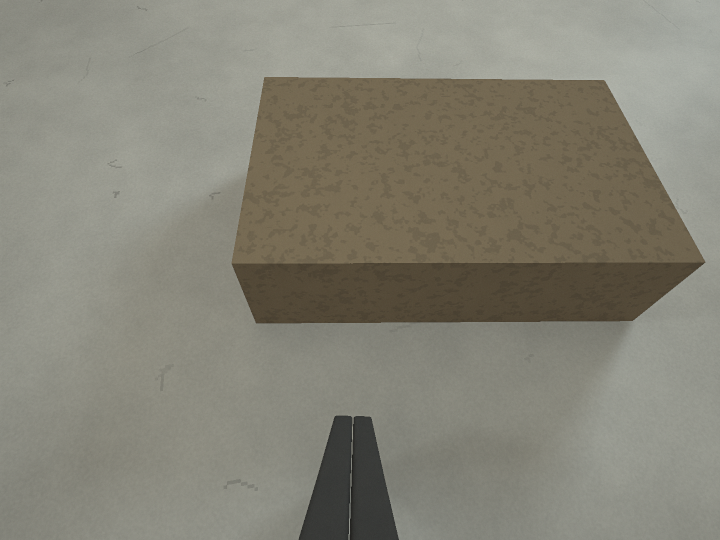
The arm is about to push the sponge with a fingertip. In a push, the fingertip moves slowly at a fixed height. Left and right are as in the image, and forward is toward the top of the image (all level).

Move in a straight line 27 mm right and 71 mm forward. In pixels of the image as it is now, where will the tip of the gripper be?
(439, 202)

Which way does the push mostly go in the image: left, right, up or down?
up

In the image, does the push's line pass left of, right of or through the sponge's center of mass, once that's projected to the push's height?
Through it

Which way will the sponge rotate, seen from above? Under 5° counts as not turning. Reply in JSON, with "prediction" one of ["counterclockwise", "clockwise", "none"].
{"prediction": "none"}

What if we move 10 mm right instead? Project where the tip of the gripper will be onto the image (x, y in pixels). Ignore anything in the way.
(398, 441)

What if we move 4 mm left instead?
(334, 441)
